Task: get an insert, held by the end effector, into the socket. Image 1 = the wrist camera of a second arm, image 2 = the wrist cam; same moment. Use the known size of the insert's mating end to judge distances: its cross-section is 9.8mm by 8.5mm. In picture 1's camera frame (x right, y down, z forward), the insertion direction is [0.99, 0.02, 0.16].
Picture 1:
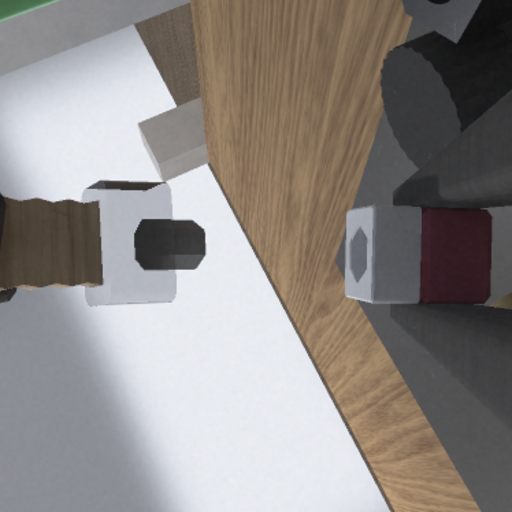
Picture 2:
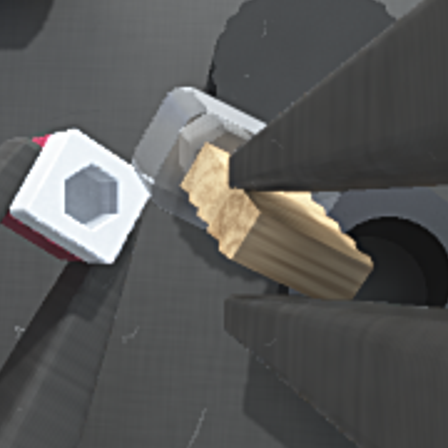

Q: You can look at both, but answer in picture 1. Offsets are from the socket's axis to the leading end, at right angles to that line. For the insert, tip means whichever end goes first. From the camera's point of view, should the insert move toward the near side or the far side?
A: Toward the near side.

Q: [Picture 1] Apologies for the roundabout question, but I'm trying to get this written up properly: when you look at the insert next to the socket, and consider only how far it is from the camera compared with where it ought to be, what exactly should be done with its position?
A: Move it closer to the camera

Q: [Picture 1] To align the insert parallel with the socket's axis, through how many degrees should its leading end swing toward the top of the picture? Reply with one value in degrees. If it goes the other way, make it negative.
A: -1

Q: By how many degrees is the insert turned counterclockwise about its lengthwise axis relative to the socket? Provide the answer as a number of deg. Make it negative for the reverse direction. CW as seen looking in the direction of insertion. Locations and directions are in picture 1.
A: 7

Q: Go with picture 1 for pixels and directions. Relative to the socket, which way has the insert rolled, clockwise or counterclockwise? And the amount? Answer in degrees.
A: Counterclockwise, 7°

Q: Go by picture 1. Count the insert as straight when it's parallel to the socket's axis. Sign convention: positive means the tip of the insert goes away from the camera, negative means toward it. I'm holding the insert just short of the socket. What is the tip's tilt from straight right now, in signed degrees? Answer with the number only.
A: 25

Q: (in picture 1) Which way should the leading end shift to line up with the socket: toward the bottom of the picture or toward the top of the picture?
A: Down

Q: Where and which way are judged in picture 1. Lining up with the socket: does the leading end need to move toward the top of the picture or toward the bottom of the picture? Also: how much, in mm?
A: Down, 1 mm
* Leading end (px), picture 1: (195,244)
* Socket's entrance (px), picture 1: (358,253)
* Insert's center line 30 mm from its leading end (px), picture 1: (41,244)
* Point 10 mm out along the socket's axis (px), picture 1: (307,252)
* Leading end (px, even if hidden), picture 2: (209,143)
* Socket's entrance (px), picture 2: (92,197)
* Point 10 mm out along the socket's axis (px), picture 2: (116,195)
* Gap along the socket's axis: 31 mm
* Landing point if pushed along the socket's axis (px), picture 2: (121,156)
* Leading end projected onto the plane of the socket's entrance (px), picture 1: (344,248)

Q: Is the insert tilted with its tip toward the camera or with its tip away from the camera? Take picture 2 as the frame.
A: It's tilted 17° with its tip away from the camera.

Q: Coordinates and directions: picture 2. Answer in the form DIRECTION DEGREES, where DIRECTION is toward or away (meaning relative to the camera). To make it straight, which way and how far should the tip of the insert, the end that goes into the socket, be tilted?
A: toward 17
